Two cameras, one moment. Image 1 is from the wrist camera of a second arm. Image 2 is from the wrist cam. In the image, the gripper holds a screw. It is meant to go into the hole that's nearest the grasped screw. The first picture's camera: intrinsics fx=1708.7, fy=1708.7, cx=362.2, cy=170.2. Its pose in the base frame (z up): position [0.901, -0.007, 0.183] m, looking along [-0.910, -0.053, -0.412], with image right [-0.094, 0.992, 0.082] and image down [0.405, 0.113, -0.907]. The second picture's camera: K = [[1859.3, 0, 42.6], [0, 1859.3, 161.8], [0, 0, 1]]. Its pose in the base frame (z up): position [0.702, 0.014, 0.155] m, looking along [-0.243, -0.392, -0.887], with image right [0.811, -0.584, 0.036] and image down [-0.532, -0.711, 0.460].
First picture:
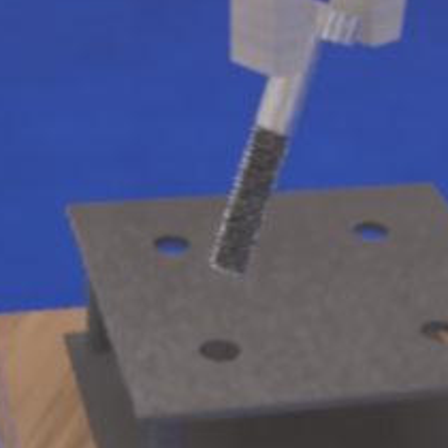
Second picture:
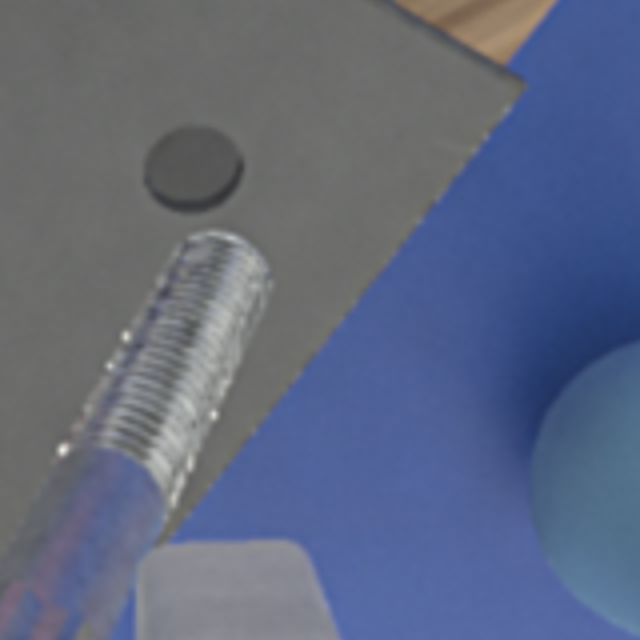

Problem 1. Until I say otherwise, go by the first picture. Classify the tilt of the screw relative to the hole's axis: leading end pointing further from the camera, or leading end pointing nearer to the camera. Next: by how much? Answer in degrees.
15° nearer
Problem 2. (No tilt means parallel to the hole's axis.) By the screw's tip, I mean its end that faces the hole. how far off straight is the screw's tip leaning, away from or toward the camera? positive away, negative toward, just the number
-15°
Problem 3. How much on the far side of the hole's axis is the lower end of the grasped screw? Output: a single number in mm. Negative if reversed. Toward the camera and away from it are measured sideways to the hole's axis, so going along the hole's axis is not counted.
-0.5
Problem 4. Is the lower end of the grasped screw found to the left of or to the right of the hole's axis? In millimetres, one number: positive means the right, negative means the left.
0.4
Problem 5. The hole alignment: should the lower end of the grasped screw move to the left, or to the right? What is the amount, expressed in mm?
0.4 mm left
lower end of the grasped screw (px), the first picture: (227, 269)
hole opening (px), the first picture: (219, 350)
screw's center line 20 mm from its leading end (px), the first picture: (269, 140)
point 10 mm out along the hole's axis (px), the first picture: (223, 291)
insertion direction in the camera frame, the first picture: [-0.08, 0.91, 0.41]
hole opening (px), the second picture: (193, 170)
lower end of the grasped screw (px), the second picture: (220, 275)
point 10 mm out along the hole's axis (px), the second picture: (211, 249)
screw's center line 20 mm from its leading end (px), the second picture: (118, 475)
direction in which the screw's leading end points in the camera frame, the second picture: [0.33, -0.43, 0.84]
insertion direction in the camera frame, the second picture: [-0.04, -0.46, 0.89]
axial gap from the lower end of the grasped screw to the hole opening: 14.0 mm
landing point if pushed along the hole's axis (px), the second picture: (194, 161)
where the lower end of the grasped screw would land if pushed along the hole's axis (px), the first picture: (222, 352)
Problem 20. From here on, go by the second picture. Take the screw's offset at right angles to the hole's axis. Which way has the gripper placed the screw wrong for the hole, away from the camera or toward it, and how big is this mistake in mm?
Toward the camera, 0.6 mm.
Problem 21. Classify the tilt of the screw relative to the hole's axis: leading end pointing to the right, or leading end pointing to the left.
right
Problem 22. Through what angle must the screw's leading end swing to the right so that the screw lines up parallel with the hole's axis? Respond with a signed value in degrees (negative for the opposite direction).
-20
